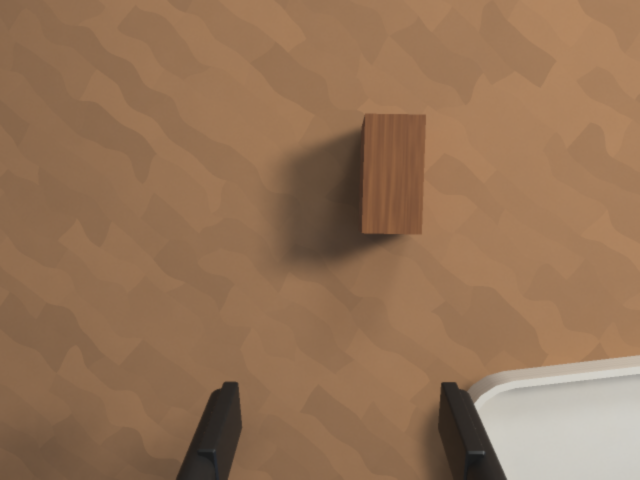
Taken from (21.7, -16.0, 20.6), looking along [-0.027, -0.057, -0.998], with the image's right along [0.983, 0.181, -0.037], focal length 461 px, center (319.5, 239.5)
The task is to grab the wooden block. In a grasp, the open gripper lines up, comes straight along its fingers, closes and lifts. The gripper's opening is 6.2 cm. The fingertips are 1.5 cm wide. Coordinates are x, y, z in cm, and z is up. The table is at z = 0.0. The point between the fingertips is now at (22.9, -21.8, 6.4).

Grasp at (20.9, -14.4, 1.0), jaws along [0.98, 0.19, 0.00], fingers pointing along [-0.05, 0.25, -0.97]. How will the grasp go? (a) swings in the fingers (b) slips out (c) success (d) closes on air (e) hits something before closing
e
